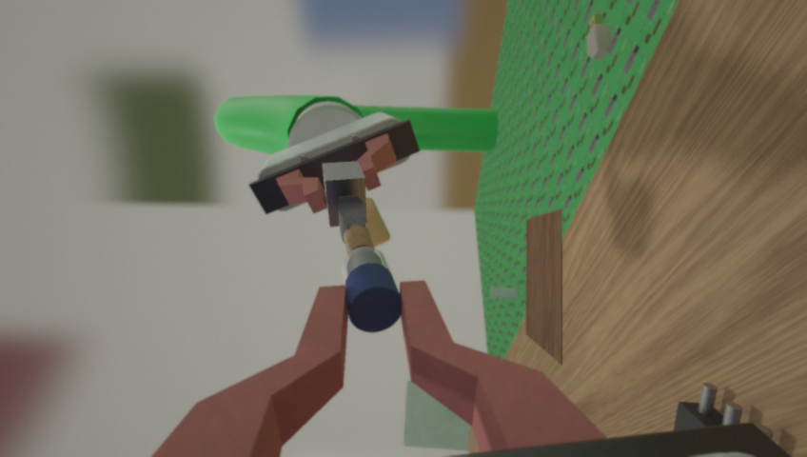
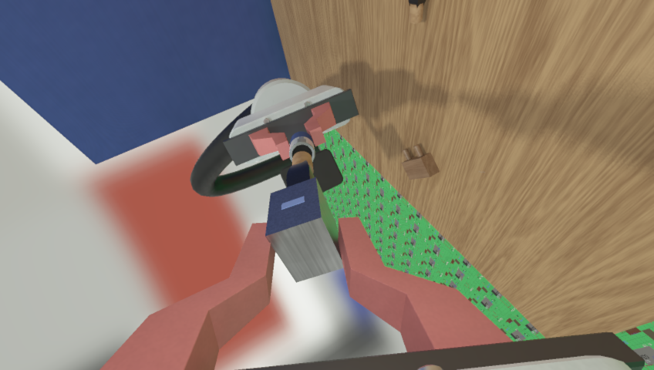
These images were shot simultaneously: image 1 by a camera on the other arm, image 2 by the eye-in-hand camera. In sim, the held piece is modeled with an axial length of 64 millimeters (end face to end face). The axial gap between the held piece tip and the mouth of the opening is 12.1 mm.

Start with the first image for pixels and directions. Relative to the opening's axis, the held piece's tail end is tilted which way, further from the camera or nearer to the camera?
nearer

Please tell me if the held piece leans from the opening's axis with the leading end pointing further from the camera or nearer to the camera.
further

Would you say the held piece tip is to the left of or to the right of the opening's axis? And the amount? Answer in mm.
0 mm

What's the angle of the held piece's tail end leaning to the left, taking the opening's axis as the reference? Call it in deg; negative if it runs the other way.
0.8

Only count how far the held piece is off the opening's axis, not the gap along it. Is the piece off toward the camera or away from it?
away

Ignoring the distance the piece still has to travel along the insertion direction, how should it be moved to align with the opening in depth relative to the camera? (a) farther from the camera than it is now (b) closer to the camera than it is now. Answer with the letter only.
b
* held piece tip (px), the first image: (362, 254)
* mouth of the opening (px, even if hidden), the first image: (364, 266)
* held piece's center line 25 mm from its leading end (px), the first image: (352, 220)
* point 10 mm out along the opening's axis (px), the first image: (361, 252)
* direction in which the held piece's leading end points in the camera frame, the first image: [0.27, 0.50, -0.83]
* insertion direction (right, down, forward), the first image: [0.23, 0.38, -0.90]
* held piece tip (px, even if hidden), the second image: (302, 158)
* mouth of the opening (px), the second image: (302, 154)
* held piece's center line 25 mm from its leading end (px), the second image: (303, 185)
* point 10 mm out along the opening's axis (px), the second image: (302, 160)
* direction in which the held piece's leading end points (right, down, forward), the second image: [-0.10, -0.54, 0.83]
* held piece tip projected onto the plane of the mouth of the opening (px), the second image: (301, 151)
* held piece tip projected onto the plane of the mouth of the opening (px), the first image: (366, 270)

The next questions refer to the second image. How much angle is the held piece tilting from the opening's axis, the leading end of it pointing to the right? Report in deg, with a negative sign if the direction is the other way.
-0.6

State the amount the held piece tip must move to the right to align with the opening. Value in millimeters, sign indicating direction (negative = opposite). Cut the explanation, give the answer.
0
